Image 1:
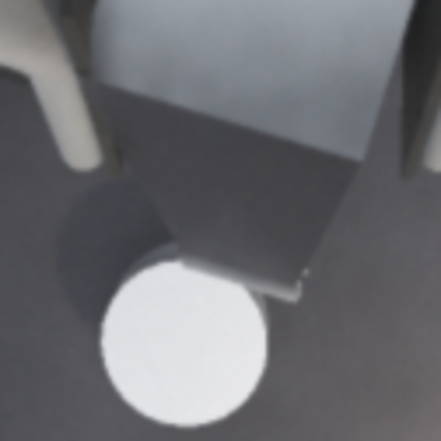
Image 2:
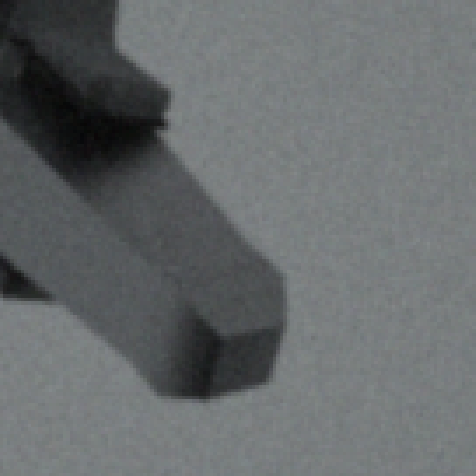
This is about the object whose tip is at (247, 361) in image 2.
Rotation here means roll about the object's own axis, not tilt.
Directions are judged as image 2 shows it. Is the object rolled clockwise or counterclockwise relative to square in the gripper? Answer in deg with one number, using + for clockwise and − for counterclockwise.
-17
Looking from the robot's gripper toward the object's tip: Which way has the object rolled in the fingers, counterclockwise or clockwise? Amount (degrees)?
Clockwise, 17 degrees
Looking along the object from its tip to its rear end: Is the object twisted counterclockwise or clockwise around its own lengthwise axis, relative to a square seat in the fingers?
Counterclockwise
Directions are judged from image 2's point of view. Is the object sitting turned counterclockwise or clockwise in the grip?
Counterclockwise
